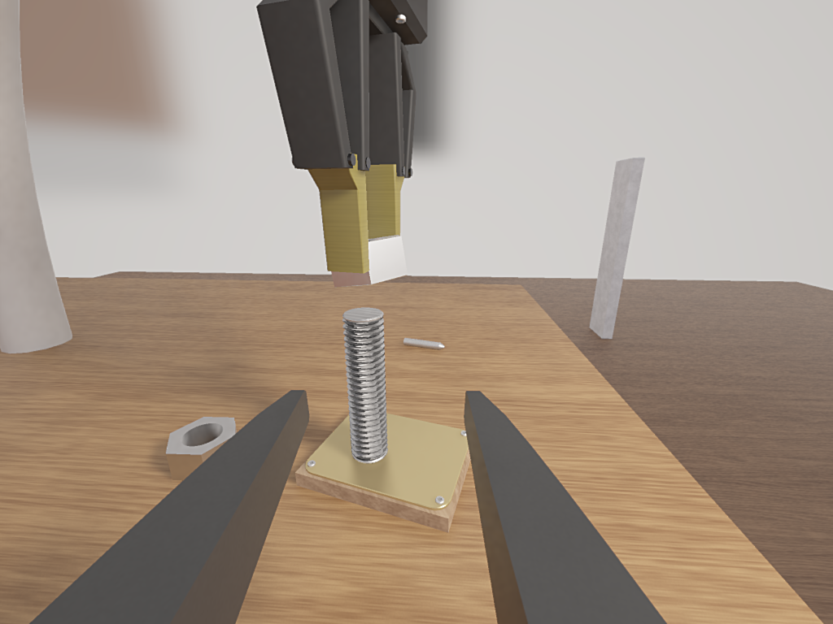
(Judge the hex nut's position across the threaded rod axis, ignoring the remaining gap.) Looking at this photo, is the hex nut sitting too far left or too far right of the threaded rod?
It's sitting too far right.
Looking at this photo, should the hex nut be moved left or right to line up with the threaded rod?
It should be moved left.
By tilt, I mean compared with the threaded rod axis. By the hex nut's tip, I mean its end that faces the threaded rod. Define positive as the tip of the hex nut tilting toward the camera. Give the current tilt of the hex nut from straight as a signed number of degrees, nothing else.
4
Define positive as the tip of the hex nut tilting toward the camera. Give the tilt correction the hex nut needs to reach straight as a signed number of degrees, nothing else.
-4
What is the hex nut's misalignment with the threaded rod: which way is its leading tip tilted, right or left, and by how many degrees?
Right, 8 degrees
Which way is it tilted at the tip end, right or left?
right
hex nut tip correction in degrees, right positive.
-8
